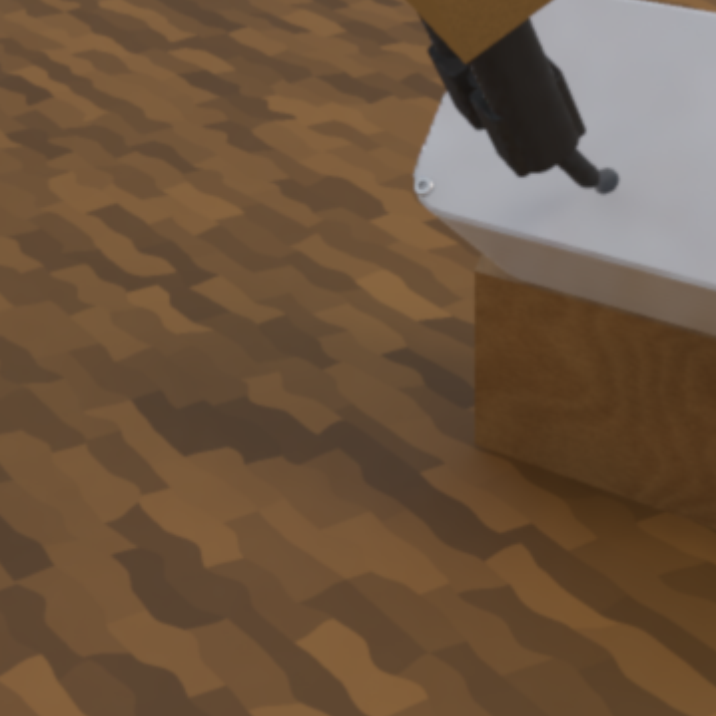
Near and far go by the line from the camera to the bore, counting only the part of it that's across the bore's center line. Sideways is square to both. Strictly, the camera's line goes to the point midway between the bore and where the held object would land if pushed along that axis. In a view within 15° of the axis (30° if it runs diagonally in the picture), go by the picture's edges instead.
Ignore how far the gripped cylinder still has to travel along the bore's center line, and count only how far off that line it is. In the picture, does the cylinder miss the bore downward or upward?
It misses downward in the picture.
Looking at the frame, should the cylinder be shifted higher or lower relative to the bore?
Higher
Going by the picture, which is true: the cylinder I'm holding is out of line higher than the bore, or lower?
lower
